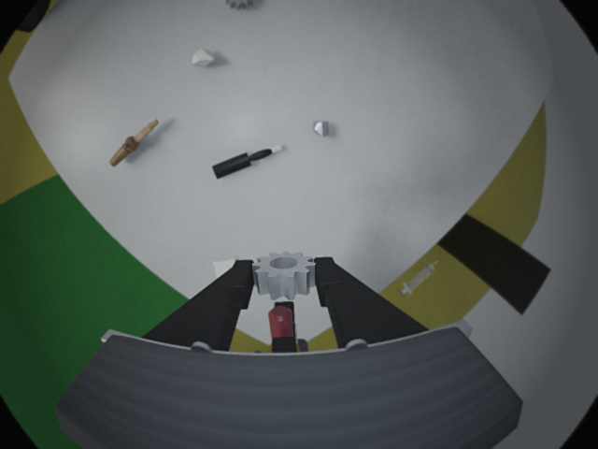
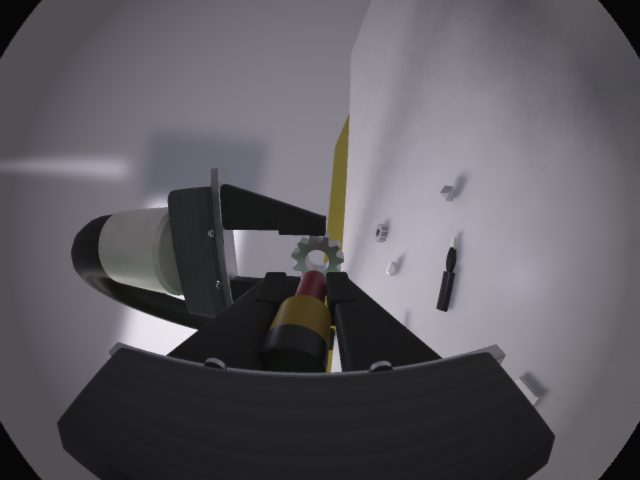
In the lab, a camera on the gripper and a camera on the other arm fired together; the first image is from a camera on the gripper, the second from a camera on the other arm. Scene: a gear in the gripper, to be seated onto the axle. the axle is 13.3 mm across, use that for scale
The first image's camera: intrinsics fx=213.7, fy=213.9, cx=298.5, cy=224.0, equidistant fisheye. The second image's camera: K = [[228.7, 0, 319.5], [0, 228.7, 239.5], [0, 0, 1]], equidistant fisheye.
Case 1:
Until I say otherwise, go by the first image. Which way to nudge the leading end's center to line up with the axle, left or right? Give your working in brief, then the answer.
Leading end at (284, 283), axle at (279, 310)
Gap along the axis ≈ 17.6 mm
Pushed straight on, it lands at (286, 311)
Its miss has a component of 6.9 px right
Scale that way ≈ 1.85 px/mm
Offset = 6.9 / 1.85 = 3.7 mm
=> Left
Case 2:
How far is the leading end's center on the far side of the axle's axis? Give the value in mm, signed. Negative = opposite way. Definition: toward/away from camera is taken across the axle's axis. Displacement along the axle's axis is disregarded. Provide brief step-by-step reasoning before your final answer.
The first image: leading end at (284, 283), axle at (279, 310)
The second image: leading end at (317, 261), axle at (314, 280)
Let g be the gap along the axis, d the offset away from the first image's camera, and s the offset to the right in the first image
s ≈ 3.7 mm
In the first image it looks 13.4 mm out along the axis: 0.79 g + 0.61 d - 0.01 s = 13.4
In the second image it looks -1.6 mm across the axis (right is positive): 0.98 d - 0.18 s = -1.6
Solving: g = 17.7 mm, d = -1.0 mm
=> -1.0
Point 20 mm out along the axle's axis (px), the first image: (277, 279)
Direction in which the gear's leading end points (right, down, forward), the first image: [0.03, 0.97, 0.25]
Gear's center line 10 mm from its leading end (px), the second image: (318, 255)
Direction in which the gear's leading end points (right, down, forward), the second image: [-0.10, 0.27, -0.96]
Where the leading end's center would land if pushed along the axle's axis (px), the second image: (313, 274)
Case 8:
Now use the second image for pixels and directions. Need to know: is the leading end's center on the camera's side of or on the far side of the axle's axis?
Camera's side
